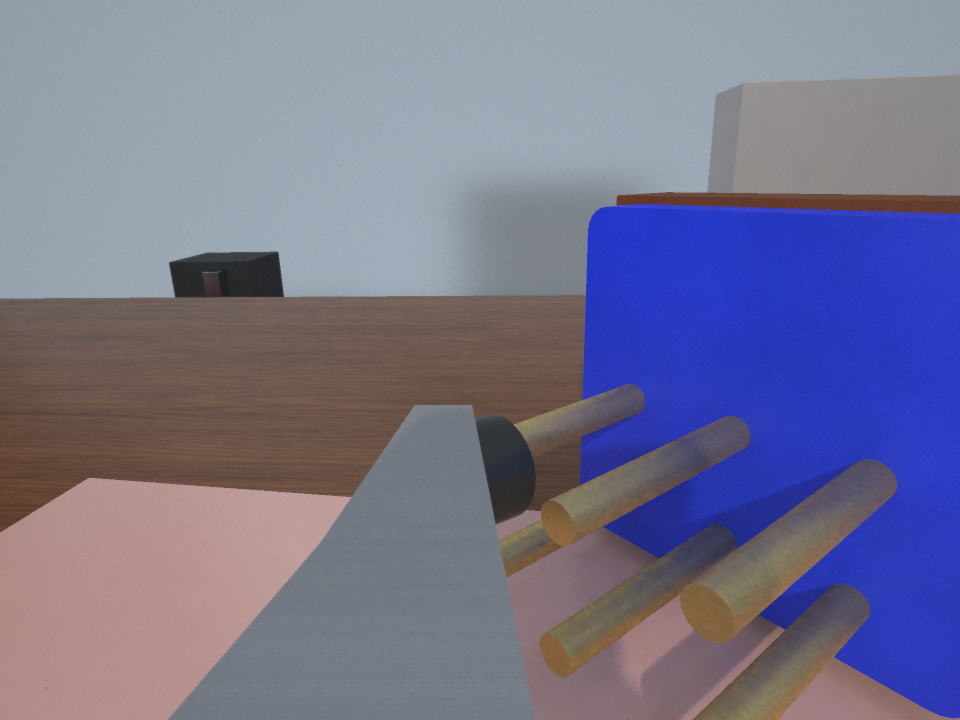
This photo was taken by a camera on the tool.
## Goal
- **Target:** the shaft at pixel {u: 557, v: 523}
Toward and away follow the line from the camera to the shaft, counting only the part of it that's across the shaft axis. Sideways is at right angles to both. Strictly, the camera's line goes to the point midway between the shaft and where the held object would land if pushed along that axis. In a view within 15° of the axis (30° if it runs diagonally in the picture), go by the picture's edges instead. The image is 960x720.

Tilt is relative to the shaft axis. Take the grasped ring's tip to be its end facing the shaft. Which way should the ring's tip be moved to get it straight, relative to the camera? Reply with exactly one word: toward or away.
toward
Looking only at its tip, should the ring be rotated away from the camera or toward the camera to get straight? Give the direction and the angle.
Toward the camera, 5°
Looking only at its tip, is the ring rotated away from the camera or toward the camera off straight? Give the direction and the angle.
Away from the camera, 5°
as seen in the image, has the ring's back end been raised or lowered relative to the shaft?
it's been raised.
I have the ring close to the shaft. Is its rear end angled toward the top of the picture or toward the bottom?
Top
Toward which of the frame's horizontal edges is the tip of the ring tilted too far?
Toward the bottom edge
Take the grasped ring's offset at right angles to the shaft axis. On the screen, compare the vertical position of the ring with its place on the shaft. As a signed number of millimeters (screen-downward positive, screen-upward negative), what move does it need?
+16.0 mm
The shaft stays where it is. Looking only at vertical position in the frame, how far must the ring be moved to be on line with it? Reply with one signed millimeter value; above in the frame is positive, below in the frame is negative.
-16.0 mm
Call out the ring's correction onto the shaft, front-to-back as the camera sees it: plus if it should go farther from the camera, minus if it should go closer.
-9.0 mm
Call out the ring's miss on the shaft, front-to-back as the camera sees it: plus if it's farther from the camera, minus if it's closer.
+9.0 mm
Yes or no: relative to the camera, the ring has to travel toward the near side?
Yes
